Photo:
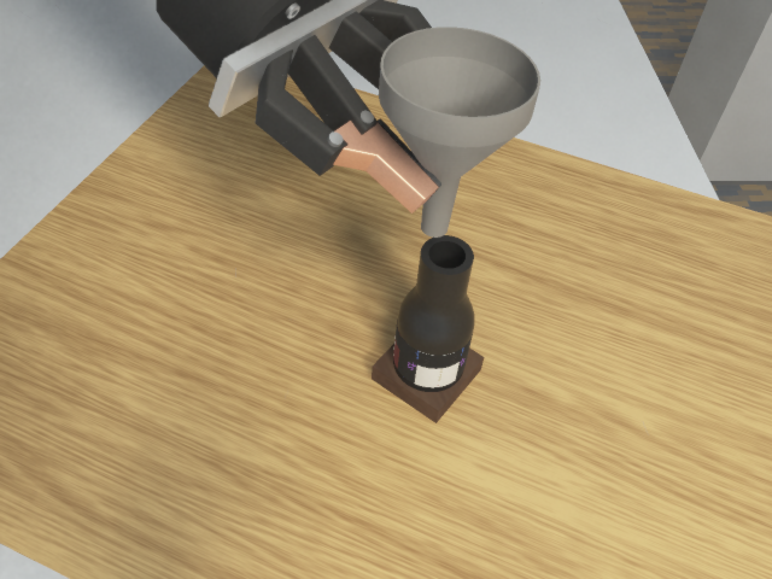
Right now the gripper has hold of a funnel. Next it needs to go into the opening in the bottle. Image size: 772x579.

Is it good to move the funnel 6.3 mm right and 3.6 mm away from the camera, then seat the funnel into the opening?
Yes. It's already straight, so go ahead.
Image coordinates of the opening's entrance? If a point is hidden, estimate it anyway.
(447, 254)
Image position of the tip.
(434, 227)
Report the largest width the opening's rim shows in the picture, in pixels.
37 px
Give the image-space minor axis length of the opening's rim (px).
27 px
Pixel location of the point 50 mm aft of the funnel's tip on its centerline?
(453, 112)
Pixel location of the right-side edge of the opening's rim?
(465, 257)
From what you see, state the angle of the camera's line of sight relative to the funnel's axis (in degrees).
46.3°
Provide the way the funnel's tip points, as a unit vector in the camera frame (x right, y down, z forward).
[-0.07, 0.65, 0.75]
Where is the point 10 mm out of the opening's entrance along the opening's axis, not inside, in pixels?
(450, 236)
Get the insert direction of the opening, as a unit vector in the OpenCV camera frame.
[-0.05, 0.64, 0.77]
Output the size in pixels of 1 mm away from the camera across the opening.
1.9
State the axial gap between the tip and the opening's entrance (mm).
16.8 mm
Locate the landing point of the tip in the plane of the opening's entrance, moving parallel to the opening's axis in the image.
(429, 258)
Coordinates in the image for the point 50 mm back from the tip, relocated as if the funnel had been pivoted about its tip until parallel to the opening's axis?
(450, 115)
